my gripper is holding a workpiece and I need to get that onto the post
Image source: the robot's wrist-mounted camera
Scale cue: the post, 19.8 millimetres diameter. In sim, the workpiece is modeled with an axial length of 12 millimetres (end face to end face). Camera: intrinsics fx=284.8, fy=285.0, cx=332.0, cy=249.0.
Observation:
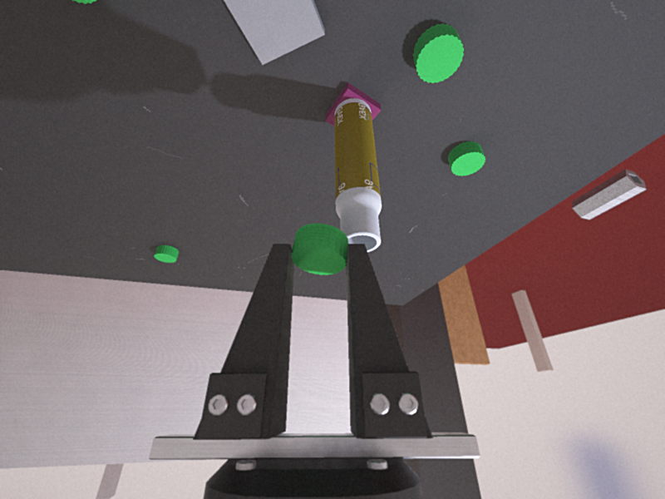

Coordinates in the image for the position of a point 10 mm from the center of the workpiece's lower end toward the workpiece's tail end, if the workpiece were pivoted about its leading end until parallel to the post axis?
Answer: [321, 259]

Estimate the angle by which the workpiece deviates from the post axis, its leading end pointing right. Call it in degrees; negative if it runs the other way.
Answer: 7

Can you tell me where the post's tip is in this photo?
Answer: [360, 243]

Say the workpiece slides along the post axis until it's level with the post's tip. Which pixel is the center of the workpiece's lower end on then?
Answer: [322, 233]

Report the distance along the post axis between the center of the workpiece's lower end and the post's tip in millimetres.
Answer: 4 mm

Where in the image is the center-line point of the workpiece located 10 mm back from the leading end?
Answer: [318, 258]

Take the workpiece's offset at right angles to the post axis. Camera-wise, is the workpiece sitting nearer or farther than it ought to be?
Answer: nearer

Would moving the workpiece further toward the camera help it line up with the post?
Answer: No

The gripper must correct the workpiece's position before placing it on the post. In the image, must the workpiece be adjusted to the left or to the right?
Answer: To the right

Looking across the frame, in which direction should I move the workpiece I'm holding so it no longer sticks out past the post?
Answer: To the right.

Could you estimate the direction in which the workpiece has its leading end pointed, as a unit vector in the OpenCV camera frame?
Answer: [0.13, -0.84, 0.53]

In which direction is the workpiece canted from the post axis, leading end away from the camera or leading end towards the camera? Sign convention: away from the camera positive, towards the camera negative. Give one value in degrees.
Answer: 3

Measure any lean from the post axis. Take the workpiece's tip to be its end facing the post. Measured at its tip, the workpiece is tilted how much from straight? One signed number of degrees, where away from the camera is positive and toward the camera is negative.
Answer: +3°

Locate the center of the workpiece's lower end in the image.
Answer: [322, 239]
